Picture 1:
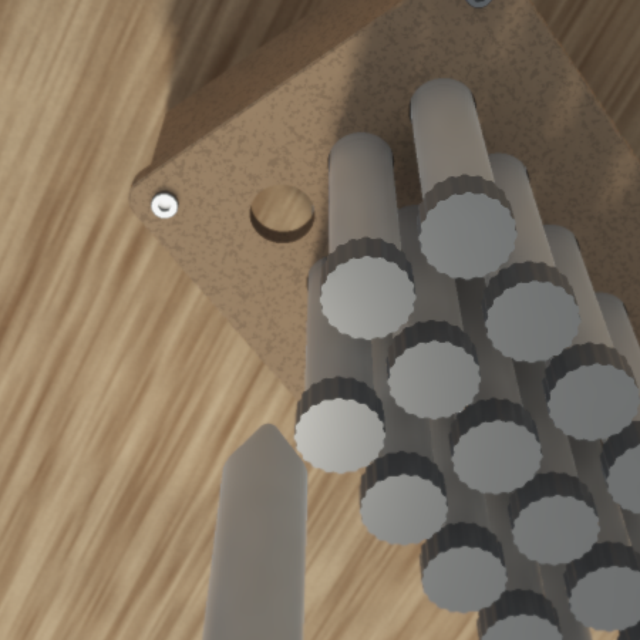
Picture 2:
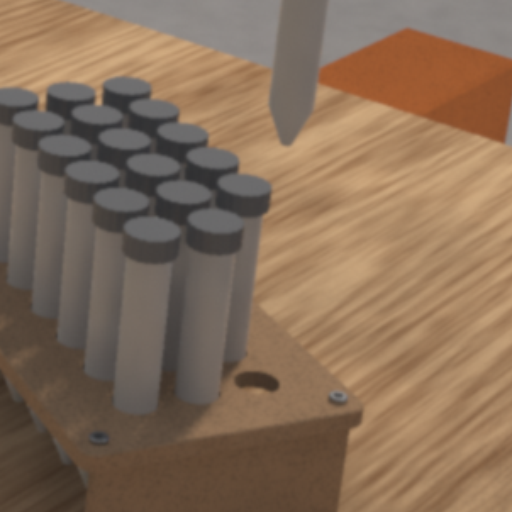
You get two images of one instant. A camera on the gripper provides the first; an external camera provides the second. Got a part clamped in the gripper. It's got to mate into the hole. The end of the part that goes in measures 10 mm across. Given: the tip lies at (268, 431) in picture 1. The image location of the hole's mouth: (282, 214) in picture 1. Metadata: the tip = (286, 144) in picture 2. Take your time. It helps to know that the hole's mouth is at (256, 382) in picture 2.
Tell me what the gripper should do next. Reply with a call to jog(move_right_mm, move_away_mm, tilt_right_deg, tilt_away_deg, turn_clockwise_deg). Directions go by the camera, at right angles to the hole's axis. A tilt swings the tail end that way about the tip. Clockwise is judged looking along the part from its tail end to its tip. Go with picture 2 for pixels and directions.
jog(0.2, -0.1, 0, 0, 0)
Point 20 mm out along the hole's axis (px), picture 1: (278, 273)
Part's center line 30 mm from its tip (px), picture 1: (255, 604)
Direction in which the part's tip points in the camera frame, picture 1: [0.00, -0.43, 0.90]
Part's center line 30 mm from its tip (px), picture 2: (303, 14)
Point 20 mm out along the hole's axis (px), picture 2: (266, 305)
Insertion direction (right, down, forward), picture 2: [-0.06, 0.91, 0.42]
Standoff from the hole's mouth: 60 mm
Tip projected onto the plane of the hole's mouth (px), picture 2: (256, 382)
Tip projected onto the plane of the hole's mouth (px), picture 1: (283, 215)
